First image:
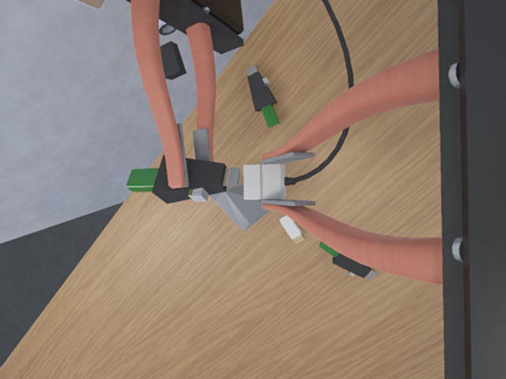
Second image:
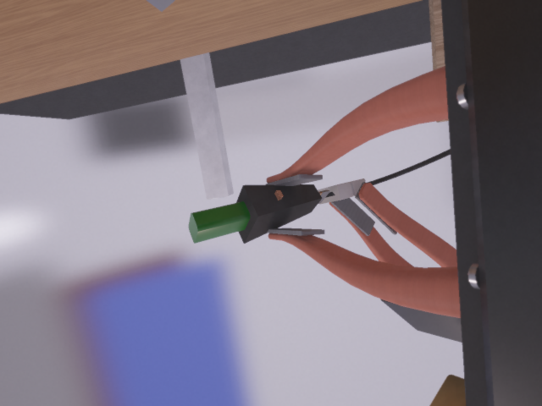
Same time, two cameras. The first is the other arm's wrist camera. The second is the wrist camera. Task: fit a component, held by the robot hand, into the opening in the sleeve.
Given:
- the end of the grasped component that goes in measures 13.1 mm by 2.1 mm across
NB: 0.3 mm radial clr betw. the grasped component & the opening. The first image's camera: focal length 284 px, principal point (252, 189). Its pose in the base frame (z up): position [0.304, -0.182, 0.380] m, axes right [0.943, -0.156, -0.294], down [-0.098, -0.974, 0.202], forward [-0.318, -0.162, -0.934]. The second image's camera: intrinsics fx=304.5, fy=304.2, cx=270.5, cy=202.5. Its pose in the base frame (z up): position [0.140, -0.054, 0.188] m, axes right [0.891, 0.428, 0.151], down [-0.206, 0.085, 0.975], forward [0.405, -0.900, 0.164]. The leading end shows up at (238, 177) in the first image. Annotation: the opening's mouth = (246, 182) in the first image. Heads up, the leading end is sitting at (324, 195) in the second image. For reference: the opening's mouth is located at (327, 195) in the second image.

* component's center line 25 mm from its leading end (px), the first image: (202, 178)
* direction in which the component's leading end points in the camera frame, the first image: [0.95, -0.02, -0.31]
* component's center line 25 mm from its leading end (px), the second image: (289, 204)
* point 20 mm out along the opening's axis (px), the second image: (300, 201)
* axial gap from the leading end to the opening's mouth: 4.8 mm
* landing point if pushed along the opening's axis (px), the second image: (331, 194)
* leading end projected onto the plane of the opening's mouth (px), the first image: (246, 176)
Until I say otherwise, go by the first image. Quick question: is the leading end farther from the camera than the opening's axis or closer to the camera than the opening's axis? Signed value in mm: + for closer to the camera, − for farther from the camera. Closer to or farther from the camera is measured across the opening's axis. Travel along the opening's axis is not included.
-0.2
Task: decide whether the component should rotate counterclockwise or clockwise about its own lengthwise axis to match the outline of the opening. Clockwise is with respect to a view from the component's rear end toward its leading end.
clockwise
